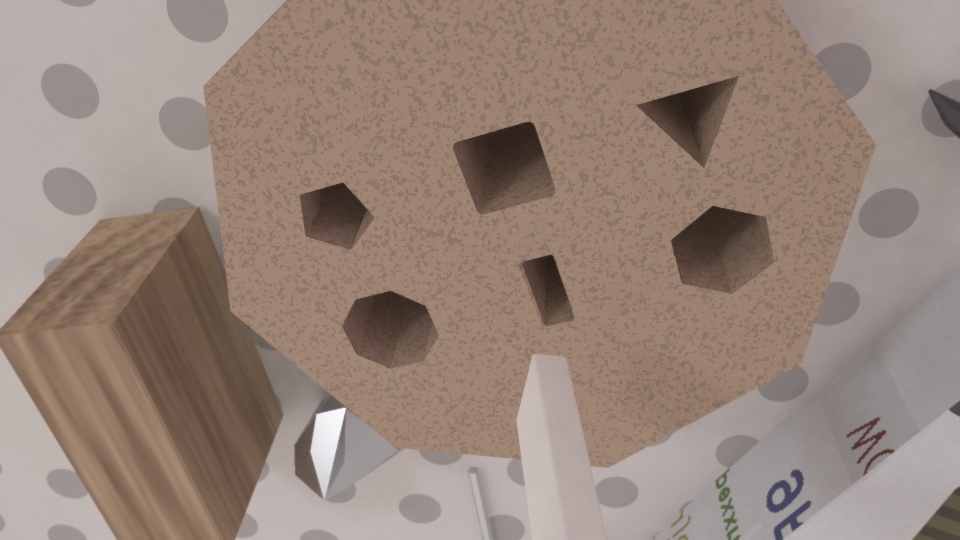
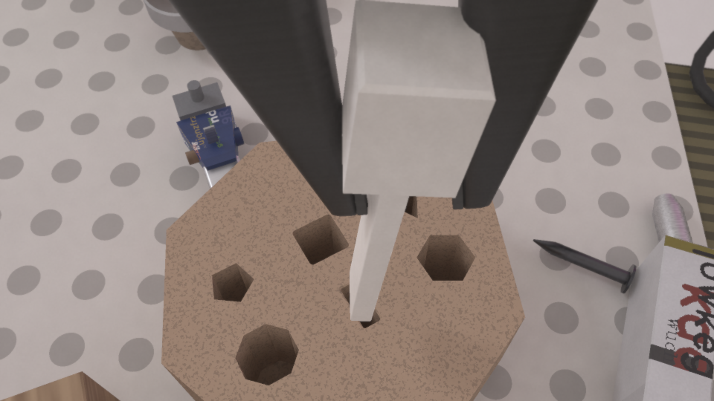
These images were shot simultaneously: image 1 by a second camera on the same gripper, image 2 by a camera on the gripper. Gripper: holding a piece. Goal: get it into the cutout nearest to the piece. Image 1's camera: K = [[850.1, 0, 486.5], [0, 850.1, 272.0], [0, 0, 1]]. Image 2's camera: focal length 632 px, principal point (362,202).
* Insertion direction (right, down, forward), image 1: [0.07, -0.54, 0.84]
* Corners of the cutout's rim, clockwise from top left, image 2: (340,288), (356,279), (381,319), (364,328)
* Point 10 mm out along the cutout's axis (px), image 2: (359,291)
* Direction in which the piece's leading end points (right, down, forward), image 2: [-0.11, 0.56, 0.82]

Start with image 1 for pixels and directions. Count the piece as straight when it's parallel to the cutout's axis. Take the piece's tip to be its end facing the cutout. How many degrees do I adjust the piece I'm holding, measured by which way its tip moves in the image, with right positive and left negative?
7.2°

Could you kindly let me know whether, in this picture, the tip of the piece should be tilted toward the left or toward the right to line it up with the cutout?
The tip should be tilted toward the right.

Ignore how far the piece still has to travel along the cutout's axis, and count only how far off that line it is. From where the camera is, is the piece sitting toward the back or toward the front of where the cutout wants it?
back

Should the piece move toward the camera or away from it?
toward
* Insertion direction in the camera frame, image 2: [0.01, 0.52, 0.85]
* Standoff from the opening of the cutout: 21.7 mm

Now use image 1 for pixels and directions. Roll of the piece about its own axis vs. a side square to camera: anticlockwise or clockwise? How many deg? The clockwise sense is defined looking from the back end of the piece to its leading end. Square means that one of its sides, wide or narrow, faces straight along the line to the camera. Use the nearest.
Clockwise, 19.3 degrees
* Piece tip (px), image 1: (540,390)
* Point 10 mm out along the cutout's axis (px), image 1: (548,322)
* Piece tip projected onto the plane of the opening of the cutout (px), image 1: (542,319)
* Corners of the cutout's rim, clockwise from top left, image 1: (521,263), (552,255), (575,321), (545,328)
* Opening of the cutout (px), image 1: (548,292)
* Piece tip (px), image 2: (360,295)

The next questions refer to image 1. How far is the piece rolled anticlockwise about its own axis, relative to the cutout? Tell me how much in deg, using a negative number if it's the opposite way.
-28.4

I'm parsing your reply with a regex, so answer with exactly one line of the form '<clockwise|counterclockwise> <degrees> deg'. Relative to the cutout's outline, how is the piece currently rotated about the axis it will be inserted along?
clockwise 28.4 deg
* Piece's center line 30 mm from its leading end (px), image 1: (563,519)
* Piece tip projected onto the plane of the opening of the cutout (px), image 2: (360,322)

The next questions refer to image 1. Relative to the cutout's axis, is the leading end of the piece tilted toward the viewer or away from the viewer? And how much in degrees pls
Away, 0.9 degrees
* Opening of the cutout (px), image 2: (360,303)

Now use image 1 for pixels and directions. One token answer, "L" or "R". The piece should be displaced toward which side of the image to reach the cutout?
R

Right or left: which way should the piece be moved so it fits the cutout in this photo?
right
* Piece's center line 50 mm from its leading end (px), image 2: (383,201)

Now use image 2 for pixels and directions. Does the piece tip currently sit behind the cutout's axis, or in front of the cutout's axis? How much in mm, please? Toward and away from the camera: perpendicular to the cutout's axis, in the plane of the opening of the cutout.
In front, 6.5 mm

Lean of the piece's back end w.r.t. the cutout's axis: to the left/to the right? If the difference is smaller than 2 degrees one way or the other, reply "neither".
Right

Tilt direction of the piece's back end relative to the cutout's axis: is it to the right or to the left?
Right
